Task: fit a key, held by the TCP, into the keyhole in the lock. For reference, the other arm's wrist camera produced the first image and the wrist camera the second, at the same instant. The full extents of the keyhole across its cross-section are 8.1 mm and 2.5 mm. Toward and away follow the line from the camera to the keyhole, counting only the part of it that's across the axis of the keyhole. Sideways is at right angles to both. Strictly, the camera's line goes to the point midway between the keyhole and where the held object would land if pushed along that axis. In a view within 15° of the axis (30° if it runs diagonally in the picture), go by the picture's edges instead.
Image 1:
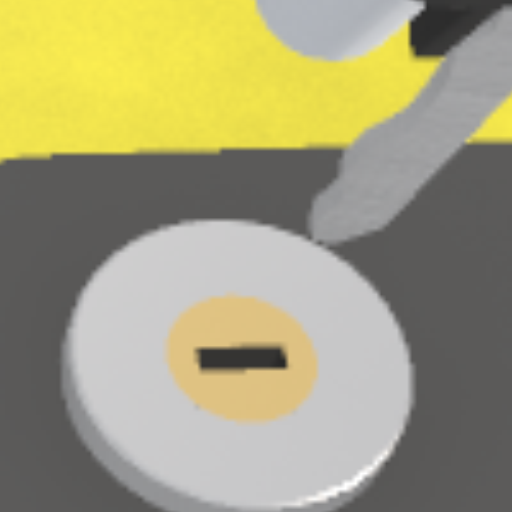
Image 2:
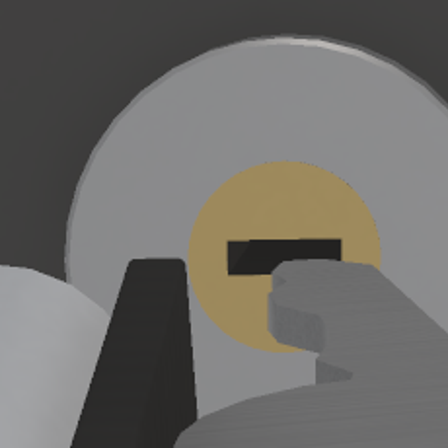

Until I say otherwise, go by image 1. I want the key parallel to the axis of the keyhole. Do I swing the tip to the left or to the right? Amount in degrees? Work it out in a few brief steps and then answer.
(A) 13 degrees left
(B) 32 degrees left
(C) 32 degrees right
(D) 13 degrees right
Tip at (322, 232)
20 mm back along its center line: (454, 90)
If it were straight, that would be at (394, 86)
The difference has a component of 56.7 px to the right
At about 12.79 px/mm, that's 56.7 / 12.79 = 4.4 mm
Its tail end leans asin(4.4 / 20) = 13° that way, so its tip points to the left
So: D
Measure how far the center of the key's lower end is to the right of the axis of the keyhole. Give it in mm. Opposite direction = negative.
1.5
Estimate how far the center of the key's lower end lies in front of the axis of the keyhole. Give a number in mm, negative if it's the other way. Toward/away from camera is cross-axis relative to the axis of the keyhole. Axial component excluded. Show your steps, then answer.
Tip at (322, 232), keyhole at (241, 358)
Gap along the axis ≈ 16.9 mm
Pushed straight in, it lands at (268, 340)
Its miss has a component of 27.2 px away from the viewer
Scale that way ≈ 9.06 px/mm
Offset = 27.2 / 9.06 = 3.0 mm
So: -3.0
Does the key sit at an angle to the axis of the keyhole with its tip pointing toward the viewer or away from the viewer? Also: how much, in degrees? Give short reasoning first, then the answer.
Tip at (322, 232)
20 mm back along its center line: (454, 90)
If it were straight, that would be at (394, 86)
The difference has a component of 24.2 px away from the viewer
At about 9.77 px/mm, that's 24.2 / 9.77 = 2.5 mm
Its tail end leans asin(2.5 / 20) = 7° that way, so its tip points toward the viewer
So: Toward, 7 degrees
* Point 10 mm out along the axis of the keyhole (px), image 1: (271, 296)
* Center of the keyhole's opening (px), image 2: (284, 256)
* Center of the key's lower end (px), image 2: (302, 276)
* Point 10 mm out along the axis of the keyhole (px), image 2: (269, 284)
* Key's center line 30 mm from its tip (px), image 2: (407, 397)
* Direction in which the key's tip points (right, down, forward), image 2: [-0.30, -0.01, 0.95]
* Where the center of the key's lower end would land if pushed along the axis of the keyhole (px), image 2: (324, 230)
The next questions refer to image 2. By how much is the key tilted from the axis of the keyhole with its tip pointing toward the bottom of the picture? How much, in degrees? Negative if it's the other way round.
0
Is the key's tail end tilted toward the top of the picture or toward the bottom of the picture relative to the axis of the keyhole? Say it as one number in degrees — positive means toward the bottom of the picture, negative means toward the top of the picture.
0
